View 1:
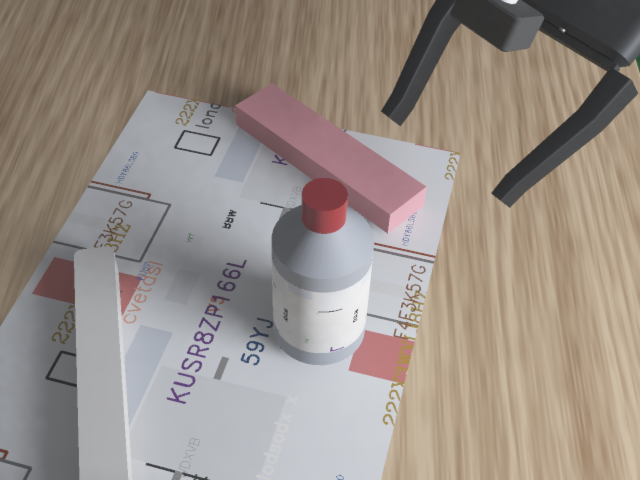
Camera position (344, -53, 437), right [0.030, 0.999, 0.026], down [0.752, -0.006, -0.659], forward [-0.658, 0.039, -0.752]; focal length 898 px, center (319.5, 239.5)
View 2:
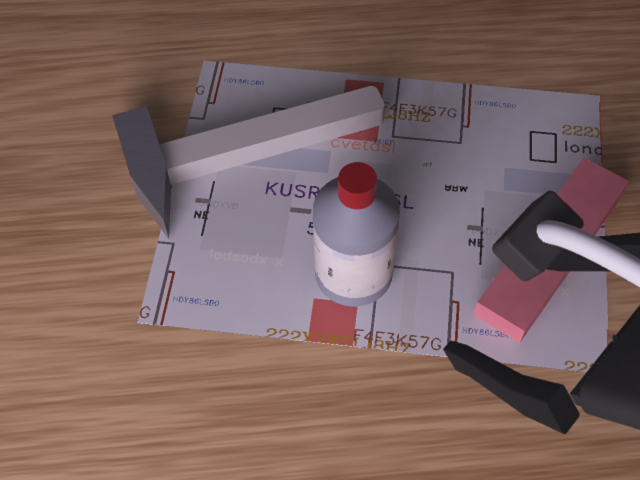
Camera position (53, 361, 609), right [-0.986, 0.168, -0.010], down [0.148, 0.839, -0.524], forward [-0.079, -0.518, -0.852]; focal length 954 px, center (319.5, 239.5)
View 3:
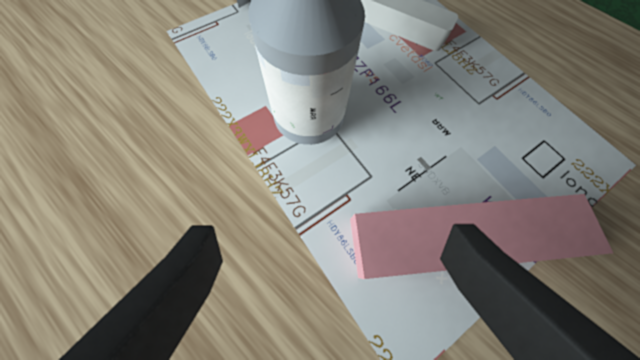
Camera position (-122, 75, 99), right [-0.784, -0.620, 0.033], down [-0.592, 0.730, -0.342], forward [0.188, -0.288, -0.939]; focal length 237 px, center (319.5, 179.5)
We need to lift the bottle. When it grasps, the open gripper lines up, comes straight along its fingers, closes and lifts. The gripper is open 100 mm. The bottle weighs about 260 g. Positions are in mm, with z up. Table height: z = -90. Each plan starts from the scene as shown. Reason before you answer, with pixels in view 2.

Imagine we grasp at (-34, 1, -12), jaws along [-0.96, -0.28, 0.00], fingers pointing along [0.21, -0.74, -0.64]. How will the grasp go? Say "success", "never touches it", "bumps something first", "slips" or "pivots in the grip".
Open fingertips: (302, 279) and (420, 229)
Their height above the table: 78 mm
Way in: clear.
The fingers overlap it by 15 mm from their tips.
They meet a corner or a slope.
That's too steep for friction to hold.
Answer: slips

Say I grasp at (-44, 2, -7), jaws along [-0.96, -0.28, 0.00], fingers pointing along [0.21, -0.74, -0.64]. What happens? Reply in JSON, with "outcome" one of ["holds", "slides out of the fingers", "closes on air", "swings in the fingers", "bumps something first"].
Open fingertips: (315, 275) and (433, 225)
Their height above the table: 83 mm
Way in: clear.
The fingers overlap it by 9 mm from their tips.
They meet a corner or a slope.
That's too steep for friction to hold.
Answer: {"outcome": "slides out of the fingers"}

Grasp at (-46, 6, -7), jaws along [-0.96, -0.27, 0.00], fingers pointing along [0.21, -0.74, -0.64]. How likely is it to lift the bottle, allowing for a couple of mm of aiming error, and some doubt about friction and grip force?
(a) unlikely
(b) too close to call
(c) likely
Open fingertips: (319, 278) and (438, 229)
Their height above the table: 83 mm
Way in: clear.
The fingers overlap it by 5 mm from their tips.
They meet a corner or a slope.
That's too steep for friction to hold.
Answer: a

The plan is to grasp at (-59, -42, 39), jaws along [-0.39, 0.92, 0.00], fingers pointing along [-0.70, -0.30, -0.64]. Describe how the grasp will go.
Open fingertips: (348, 120) and (425, 212)
Their height above the table: 129 mm
Way in: clear.
The fingers overlap it by 26 mm from their tips.
Width at the pads: 23 mm
Once gripped, the pads press on it about 15° from head-on.
Weight: about 260 g
Center of mass: (355, 236)
The pads can hold that.
Answer: It's held firmly, and lifts cleanly.

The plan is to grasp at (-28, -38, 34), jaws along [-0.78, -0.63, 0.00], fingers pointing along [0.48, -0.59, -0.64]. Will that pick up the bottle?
Open fingertips: (300, 221) and (389, 137)
Their height above the table: 124 mm
Way in: clear.
The fingers overlap it by 27 mm from their tips.
Width at the pads: 27 mm
Once gripped, the pads press on it head-on.
Weight: about 260 g
Center of mass: (355, 236)
The pads can hold that.
Answer: Yes
